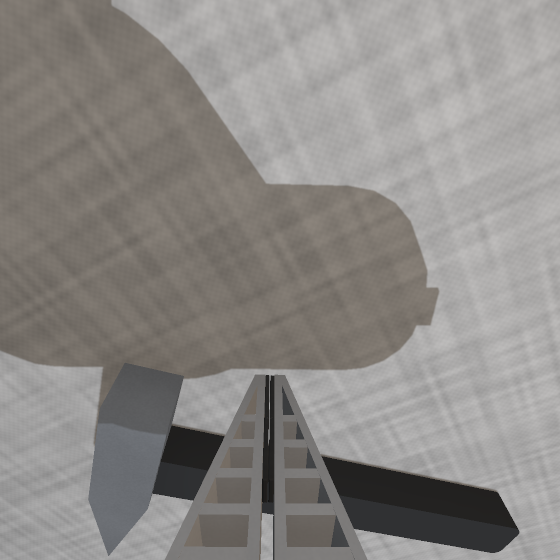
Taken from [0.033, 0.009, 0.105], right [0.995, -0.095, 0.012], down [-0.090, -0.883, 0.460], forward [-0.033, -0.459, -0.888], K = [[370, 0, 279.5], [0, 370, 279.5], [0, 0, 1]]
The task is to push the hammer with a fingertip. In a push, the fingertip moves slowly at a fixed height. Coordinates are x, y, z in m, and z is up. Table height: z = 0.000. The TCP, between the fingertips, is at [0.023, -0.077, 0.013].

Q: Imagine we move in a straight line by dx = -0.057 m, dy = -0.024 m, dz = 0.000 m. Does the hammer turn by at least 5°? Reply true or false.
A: true

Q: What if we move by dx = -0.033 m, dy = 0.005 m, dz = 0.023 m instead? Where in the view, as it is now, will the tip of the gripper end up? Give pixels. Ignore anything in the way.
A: [142, 442]

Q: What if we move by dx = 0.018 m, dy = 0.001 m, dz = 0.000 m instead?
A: [325, 378]

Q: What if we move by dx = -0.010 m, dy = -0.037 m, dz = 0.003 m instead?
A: [252, 469]
